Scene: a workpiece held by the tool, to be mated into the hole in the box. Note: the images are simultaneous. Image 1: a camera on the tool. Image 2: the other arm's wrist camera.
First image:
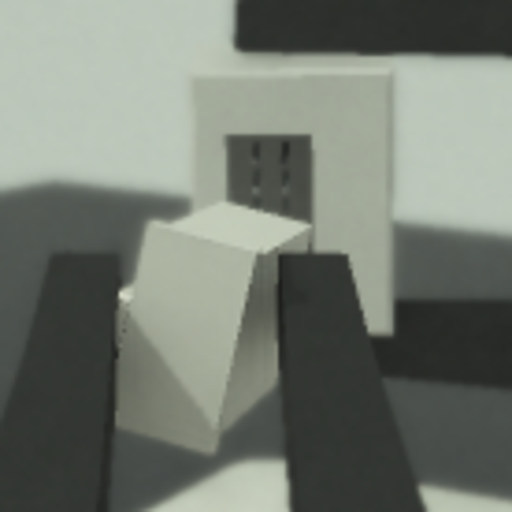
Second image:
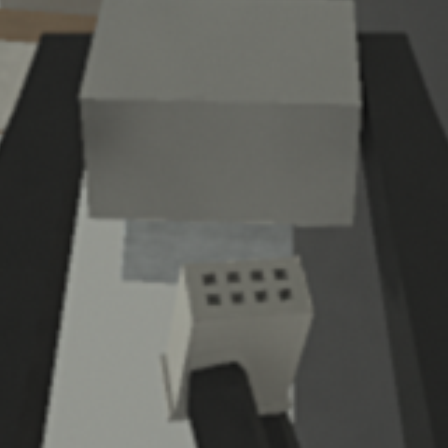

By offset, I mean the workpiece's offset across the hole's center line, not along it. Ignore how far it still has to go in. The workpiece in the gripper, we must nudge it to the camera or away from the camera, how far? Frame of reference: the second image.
To the camera, 1.2 mm.
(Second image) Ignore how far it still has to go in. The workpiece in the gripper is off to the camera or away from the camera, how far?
Away from the camera, 1.2 mm.
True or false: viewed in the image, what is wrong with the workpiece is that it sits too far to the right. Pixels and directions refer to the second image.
True
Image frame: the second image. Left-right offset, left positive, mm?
-2.4 mm
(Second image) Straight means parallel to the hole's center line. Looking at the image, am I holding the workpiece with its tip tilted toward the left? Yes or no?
No
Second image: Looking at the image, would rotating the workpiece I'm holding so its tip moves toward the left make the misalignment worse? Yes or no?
No
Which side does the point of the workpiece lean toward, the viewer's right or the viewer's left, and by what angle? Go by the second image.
The viewer's right, 8°
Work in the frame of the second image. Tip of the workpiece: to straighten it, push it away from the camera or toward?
Away
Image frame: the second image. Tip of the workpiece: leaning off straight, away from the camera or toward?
Toward
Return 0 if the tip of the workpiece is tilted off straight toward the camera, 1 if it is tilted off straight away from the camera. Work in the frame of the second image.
0
